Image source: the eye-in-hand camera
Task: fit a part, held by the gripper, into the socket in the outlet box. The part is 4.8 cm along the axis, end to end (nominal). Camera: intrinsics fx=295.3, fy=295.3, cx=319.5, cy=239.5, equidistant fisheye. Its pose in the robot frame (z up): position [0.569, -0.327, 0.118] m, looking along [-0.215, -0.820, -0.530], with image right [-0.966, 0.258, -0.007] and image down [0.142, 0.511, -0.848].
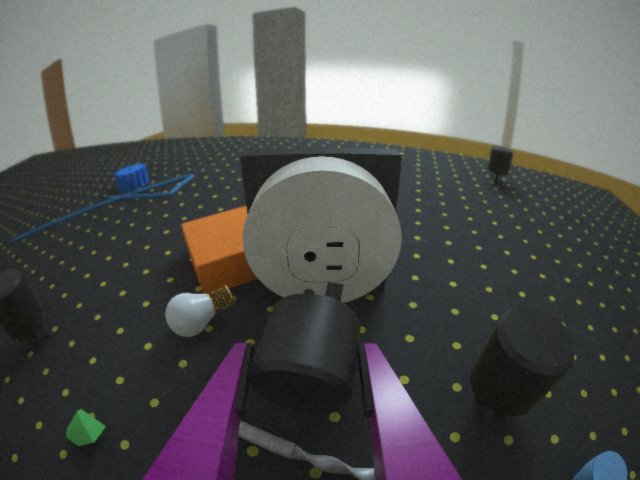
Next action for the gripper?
Tilt the part's back end 11° right, pivoting on its tip. Move the part 7.3 mm towards the camera. Then push it straight in.
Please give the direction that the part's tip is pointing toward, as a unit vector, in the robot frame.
[-0.42, -0.91, 0.01]
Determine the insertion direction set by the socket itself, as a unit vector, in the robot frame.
[-0.25, -0.97, 0.00]
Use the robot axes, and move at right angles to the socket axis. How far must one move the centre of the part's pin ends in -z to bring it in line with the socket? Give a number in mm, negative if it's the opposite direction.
-7.3
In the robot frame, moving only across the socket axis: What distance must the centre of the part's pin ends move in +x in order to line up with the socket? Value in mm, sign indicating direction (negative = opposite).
-0.3
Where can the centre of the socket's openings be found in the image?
(323, 256)
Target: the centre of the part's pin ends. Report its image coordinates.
(323, 293)
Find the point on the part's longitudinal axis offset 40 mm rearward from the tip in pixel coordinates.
(302, 374)
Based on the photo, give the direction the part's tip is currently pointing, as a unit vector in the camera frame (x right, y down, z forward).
[0.18, -0.53, 0.83]
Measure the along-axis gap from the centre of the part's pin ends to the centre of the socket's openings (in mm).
16.8 mm
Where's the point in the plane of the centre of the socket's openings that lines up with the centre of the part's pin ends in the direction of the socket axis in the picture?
(322, 269)
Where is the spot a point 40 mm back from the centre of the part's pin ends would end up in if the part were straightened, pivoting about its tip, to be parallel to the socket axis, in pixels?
(325, 375)
